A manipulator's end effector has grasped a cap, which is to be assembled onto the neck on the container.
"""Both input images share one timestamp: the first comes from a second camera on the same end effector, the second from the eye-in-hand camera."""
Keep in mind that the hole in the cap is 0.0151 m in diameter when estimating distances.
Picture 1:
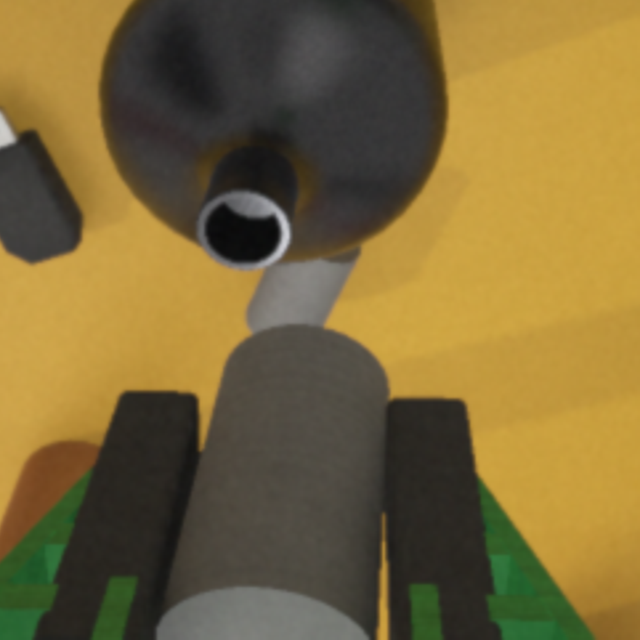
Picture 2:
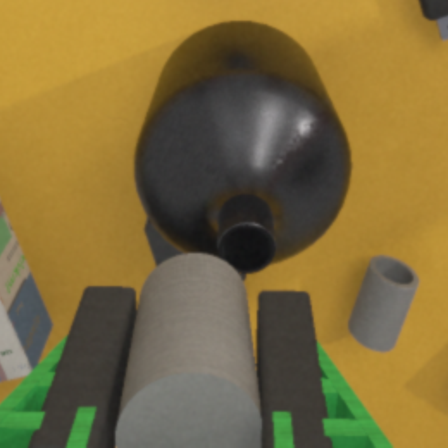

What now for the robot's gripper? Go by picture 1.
Tilt the cap's back end 5.6° towards the camera, pivoting on its leading end. Move the cap 11.2 mm left and 3.3 mm towards the camera. Then push it straight on.
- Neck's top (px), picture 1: [243, 232]
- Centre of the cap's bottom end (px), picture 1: [305, 385]
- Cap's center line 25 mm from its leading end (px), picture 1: [273, 602]
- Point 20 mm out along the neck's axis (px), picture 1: [218, 329]
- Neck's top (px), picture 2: [246, 249]
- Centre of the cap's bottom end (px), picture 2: [193, 301]
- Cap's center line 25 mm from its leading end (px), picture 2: [190, 410]
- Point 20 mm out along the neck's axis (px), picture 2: [250, 313]
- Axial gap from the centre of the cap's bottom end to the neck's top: 23.1 mm
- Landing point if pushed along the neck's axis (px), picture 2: [199, 229]
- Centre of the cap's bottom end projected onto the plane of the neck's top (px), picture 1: [318, 264]
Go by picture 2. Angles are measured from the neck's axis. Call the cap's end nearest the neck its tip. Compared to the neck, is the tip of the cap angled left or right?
Left.
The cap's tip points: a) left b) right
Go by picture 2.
a
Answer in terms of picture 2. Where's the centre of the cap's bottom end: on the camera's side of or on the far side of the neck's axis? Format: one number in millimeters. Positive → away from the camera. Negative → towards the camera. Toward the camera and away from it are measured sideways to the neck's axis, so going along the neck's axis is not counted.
-5.0
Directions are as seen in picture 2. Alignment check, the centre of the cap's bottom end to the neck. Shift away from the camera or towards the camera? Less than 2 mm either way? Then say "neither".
Away
